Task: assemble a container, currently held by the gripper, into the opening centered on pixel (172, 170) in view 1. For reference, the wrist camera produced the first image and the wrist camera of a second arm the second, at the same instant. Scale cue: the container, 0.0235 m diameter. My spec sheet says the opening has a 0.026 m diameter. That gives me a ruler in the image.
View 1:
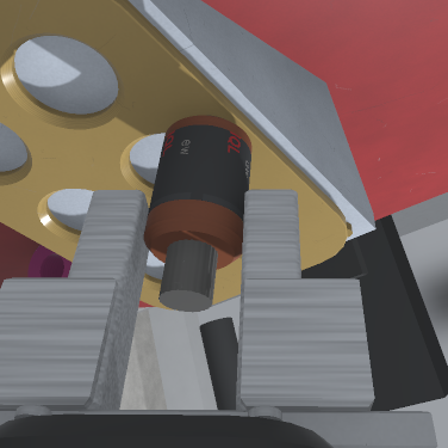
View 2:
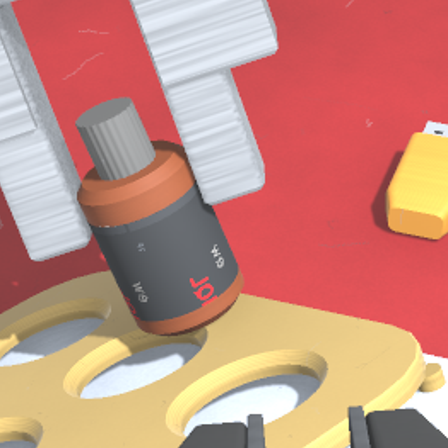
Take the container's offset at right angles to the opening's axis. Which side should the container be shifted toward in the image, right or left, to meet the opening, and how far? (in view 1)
Left, 8.9 mm
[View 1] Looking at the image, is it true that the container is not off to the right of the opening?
No
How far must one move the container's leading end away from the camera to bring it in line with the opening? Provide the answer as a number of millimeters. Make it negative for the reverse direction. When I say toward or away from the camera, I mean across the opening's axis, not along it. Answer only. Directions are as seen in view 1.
15.7
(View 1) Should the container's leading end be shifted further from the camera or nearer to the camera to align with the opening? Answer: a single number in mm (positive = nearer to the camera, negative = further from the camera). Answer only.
-15.7
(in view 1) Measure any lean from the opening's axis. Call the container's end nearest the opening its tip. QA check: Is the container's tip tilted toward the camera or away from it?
The tip is tilted 6° toward the camera.
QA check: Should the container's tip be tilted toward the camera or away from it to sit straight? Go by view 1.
The tip should be tilted 6° away from the camera.
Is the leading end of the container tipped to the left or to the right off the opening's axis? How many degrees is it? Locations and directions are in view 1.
1 deg right
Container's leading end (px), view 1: (209, 139)
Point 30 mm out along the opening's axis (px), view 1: (157, 258)
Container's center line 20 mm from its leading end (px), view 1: (200, 201)
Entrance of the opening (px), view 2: (135, 358)
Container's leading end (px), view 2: (193, 308)
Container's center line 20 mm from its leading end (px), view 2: (155, 225)
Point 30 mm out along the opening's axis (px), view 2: (80, 221)
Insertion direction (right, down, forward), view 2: [0.32, 0.90, 0.28]
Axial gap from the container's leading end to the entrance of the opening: 1.2 mm
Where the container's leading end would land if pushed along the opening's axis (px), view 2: (195, 313)
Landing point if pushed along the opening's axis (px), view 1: (209, 136)
